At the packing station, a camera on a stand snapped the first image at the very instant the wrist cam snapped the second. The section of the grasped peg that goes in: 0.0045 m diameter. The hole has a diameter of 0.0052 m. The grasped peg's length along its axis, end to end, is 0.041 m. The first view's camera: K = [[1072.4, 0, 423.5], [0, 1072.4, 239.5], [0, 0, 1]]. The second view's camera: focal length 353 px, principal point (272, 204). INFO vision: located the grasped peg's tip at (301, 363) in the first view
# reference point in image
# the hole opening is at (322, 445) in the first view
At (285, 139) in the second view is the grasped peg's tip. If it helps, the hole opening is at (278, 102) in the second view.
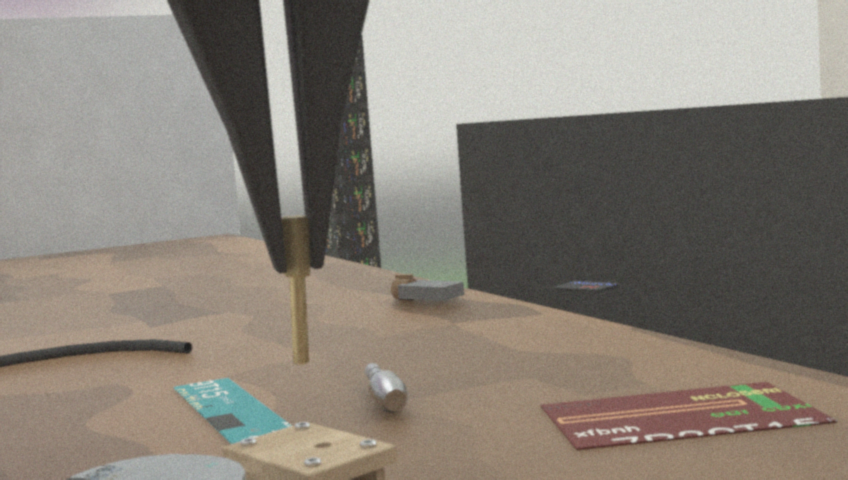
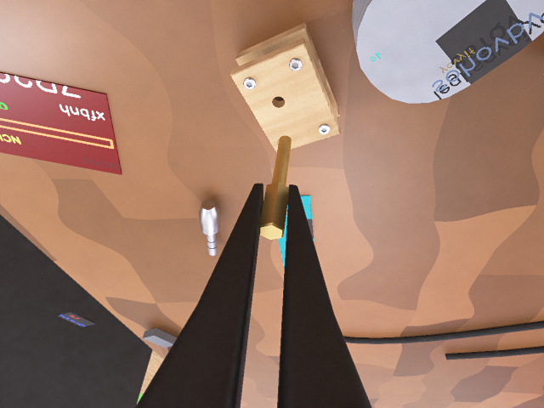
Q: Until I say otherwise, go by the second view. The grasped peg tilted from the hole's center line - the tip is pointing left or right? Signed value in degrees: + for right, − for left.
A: 2.4
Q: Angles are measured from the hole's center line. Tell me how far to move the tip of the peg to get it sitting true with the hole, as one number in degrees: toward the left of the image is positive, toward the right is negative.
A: 2.4°
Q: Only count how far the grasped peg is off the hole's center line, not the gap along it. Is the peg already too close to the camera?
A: Yes
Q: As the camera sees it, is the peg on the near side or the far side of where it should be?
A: the near side
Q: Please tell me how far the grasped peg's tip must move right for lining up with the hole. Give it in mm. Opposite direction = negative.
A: -4.1
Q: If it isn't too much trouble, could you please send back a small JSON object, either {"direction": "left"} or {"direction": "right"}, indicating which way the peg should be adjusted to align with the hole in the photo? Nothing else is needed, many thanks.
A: {"direction": "left"}
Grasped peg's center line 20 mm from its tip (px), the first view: (297, 292)
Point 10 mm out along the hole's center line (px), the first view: (319, 410)
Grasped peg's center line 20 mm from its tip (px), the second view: (279, 179)
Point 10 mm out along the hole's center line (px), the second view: (276, 116)
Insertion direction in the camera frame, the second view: [0.08, -0.75, 0.66]
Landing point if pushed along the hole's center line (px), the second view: (288, 101)
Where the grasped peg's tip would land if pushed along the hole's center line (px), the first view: (308, 448)
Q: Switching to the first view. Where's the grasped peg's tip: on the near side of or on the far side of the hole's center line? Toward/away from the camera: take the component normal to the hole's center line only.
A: Near side
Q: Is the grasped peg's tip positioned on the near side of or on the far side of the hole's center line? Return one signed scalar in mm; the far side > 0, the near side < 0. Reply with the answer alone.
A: -1.3
